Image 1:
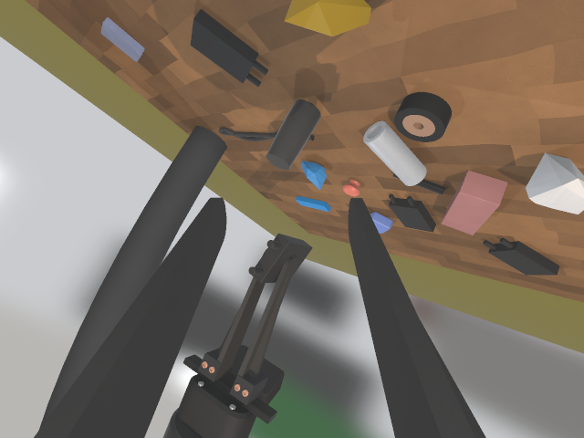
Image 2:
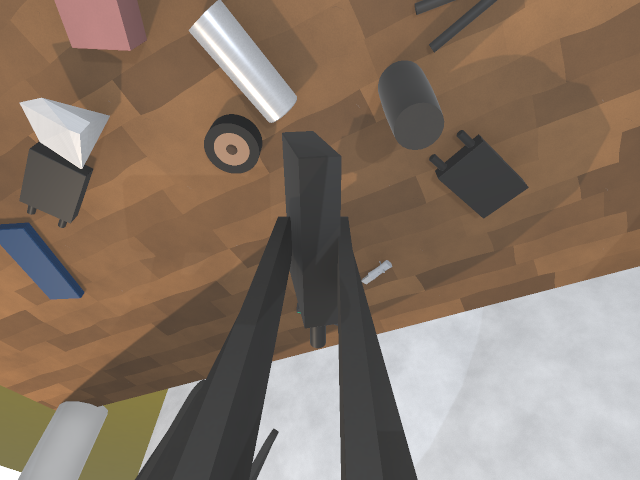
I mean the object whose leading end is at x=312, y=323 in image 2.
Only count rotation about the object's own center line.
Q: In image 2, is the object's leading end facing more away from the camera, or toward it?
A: away
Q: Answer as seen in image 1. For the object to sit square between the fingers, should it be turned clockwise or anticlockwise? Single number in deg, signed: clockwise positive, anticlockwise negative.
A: -14
